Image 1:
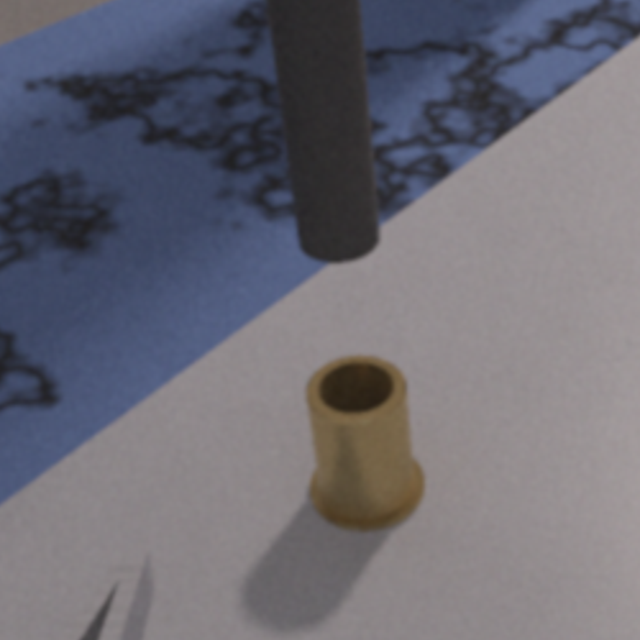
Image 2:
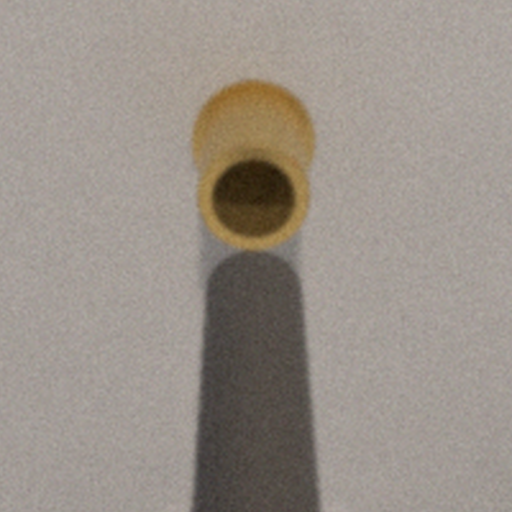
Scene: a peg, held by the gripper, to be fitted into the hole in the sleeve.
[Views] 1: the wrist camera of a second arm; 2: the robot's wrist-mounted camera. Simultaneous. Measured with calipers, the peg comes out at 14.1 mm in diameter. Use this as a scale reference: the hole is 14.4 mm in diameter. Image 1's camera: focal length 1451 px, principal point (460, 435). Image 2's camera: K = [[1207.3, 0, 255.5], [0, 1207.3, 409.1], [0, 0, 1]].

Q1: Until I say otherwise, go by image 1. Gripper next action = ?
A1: It's lined up and straight, so slide it straight in.
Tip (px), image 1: (339, 238)
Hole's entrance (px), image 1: (356, 387)
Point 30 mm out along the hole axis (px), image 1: (341, 260)
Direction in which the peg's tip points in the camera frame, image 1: [0.03, 0.71, 0.70]
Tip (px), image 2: (253, 294)
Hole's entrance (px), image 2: (253, 199)
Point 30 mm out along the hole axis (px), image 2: (254, 280)
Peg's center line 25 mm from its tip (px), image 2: (254, 385)
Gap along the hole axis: 34.7 mm
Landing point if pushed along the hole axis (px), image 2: (253, 198)
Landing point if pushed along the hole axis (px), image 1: (356, 386)
